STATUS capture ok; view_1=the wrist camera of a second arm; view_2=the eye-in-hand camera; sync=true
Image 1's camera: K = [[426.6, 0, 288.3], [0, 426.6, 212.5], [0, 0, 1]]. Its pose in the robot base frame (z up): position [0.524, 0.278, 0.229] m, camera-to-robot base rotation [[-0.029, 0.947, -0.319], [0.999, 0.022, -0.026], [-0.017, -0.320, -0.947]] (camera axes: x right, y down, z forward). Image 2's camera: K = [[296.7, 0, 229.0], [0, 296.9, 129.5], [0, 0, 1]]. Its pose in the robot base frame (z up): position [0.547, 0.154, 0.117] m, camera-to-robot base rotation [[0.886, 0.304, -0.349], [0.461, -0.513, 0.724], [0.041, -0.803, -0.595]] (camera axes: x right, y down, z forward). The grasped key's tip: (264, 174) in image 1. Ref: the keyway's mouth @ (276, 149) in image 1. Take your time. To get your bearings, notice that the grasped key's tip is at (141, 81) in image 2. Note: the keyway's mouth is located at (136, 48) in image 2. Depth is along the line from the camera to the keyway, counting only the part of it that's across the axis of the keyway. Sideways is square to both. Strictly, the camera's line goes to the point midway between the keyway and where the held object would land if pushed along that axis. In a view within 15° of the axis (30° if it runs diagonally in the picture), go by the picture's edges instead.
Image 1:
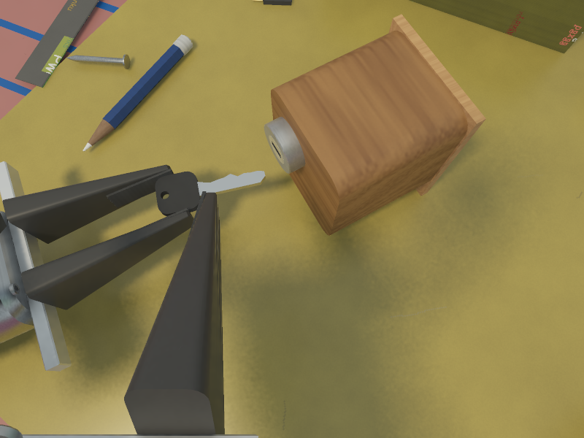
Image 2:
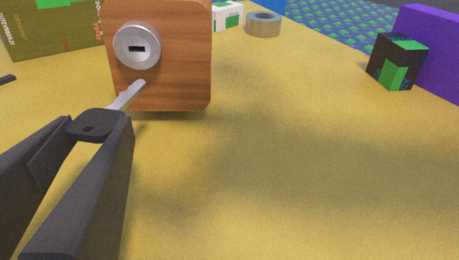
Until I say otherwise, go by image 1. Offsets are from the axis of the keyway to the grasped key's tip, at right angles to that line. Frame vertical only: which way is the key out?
Toward the bottom
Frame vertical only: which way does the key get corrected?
Toward the top
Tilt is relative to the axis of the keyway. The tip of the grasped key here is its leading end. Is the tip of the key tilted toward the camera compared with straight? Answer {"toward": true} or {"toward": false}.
{"toward": true}
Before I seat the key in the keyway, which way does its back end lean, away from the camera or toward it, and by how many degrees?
Away from the camera, by 5.8 degrees.
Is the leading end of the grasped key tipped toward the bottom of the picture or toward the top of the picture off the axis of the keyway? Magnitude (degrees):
down, 14.3 deg
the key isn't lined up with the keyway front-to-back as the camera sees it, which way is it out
back, away from the camera
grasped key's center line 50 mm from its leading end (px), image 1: (161, 197)
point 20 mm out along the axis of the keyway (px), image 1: (236, 169)
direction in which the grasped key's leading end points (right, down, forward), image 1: [0.97, -0.22, 0.07]
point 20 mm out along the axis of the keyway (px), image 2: (128, 64)
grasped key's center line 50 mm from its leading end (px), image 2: (85, 135)
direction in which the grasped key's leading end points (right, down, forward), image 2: [0.21, -0.57, 0.80]
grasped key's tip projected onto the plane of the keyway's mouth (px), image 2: (144, 74)
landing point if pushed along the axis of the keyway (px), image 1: (279, 167)
